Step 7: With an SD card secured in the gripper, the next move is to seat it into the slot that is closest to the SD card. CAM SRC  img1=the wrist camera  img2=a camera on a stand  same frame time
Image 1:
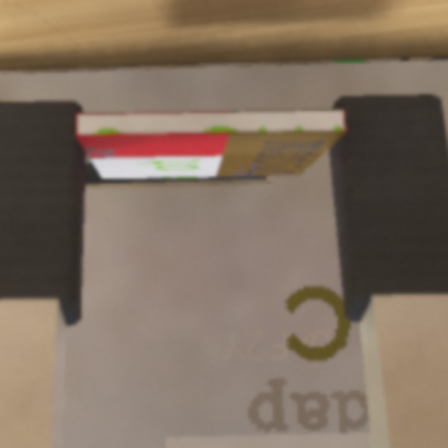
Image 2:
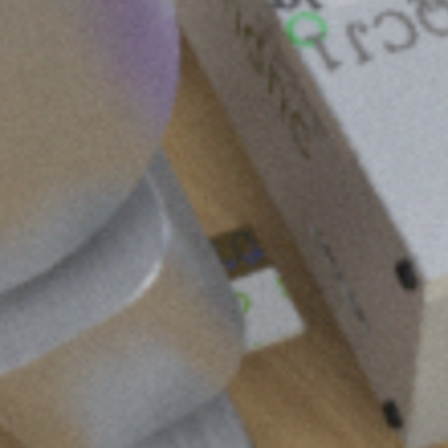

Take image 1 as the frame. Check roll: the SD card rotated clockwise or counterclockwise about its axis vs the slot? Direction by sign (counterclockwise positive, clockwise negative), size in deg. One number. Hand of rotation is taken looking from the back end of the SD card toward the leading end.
-1

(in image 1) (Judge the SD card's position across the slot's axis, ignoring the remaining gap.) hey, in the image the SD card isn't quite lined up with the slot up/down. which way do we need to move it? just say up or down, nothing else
up

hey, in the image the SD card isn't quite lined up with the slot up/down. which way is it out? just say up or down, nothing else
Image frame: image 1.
down
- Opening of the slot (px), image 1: [172, 170]
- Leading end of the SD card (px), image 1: [201, 168]
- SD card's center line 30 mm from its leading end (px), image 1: [209, 126]
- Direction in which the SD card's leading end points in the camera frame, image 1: [0.03, 0.12, 0.99]
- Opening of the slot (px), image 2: [338, 276]
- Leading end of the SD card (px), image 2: [277, 277]
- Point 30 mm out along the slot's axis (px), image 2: [184, 331]
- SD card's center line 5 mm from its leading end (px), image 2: [251, 286]
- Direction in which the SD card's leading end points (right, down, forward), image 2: [0.92, -0.32, 0.24]
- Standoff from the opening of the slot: 11 mm
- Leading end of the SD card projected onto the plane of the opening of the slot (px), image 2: [331, 258]
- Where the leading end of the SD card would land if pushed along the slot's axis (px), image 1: [199, 178]
